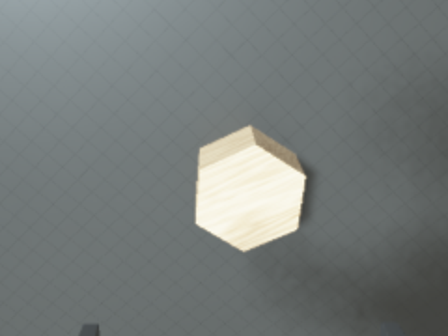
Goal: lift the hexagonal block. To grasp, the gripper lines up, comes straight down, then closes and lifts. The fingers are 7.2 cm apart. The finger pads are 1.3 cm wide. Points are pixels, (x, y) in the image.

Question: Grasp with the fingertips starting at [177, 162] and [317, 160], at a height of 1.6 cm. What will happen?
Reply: It's held firmly, and lifts cleanly.
